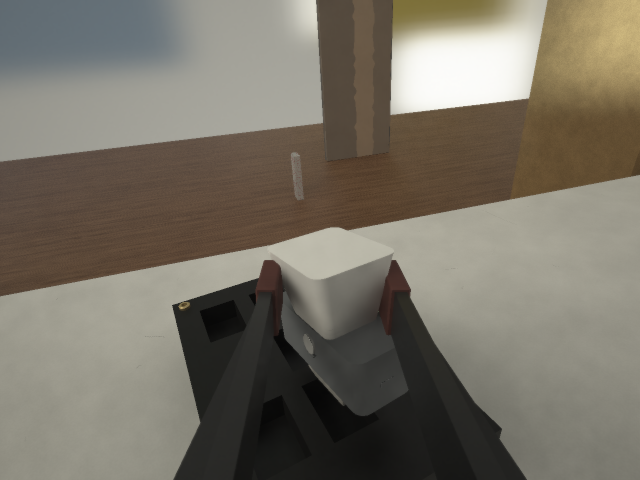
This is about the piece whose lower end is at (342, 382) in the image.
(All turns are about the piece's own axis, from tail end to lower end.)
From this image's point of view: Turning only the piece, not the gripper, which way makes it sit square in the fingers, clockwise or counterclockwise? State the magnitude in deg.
30° clockwise
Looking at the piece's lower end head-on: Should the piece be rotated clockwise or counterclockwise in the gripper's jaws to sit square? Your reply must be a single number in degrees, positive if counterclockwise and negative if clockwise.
30
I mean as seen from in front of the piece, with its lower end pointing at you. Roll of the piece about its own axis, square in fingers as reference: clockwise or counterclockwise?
Clockwise
